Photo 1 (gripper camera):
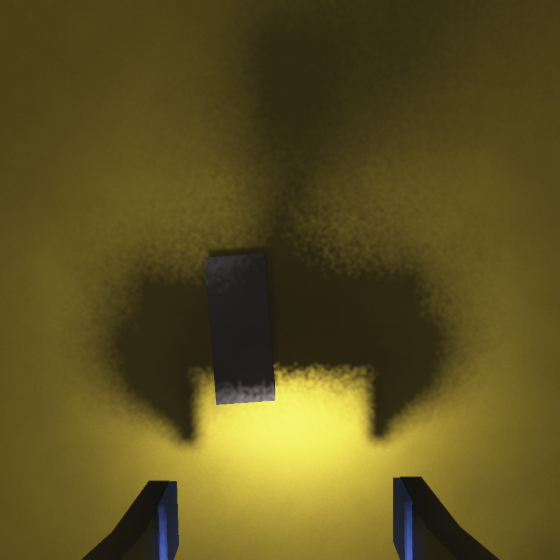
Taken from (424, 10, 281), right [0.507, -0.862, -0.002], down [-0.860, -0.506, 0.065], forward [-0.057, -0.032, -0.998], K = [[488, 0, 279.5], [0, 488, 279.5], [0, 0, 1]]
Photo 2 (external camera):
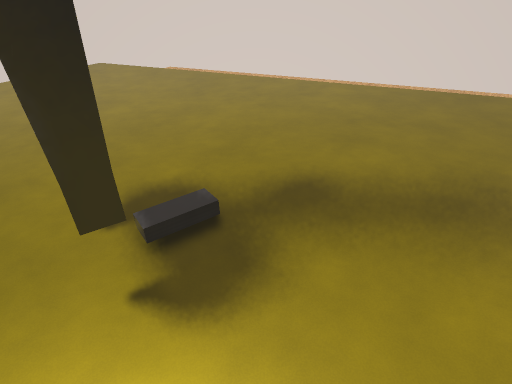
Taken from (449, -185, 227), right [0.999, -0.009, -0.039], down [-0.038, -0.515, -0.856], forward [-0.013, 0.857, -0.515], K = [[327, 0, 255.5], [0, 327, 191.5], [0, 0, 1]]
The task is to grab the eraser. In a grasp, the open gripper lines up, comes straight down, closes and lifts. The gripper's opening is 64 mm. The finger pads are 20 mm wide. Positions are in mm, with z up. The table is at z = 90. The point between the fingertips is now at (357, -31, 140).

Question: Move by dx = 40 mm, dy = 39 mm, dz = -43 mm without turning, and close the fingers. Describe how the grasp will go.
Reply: It's held firmly, and lifts cleanly.

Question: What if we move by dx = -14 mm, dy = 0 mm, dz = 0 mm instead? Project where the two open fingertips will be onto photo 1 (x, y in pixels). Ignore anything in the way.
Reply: (155, 550) and (368, 547)
